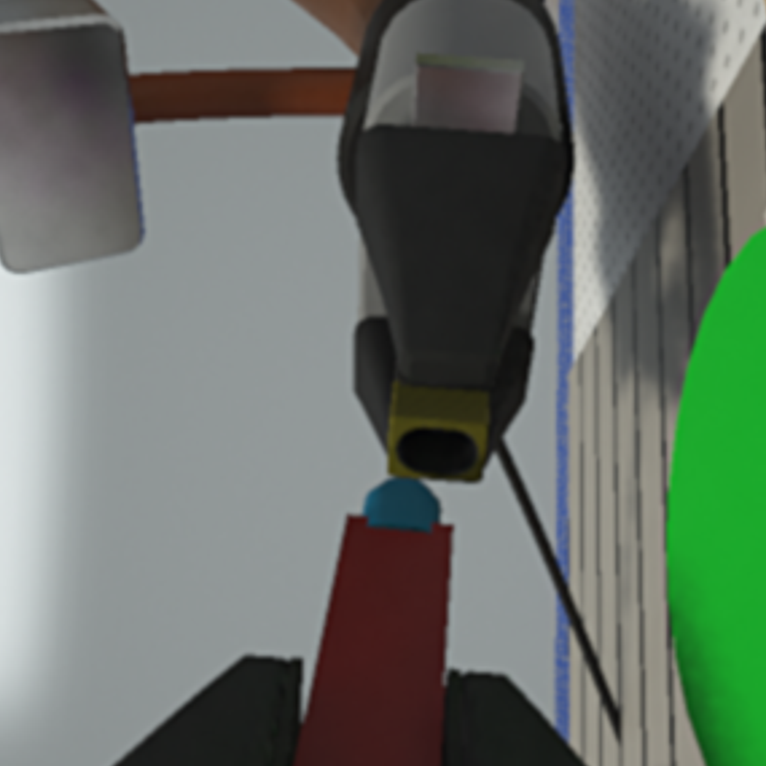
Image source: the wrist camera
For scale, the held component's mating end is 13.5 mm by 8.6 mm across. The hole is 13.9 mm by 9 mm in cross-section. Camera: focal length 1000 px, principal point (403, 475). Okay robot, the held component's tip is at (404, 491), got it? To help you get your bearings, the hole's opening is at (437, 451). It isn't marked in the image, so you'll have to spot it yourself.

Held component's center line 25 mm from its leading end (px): (392, 582)
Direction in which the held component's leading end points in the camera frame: [0.08, -0.55, 0.83]
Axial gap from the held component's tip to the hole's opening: 5.0 mm
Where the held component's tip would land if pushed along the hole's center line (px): (406, 475)

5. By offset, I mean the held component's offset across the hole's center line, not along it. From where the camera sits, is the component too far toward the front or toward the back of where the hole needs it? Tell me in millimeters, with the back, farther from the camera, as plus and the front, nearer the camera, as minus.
+5.7 mm

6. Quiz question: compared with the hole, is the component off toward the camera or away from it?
Away from it

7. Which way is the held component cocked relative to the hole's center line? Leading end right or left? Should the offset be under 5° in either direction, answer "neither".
neither
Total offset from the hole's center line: 7.7 mm
